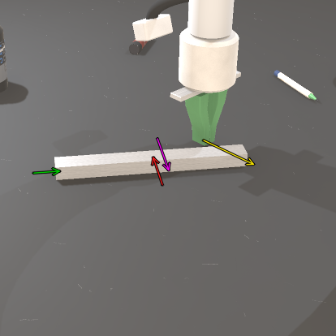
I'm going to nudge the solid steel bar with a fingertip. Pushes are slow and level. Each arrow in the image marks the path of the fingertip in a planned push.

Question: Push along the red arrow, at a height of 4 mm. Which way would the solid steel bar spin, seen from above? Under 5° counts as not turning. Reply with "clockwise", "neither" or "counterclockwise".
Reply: counterclockwise
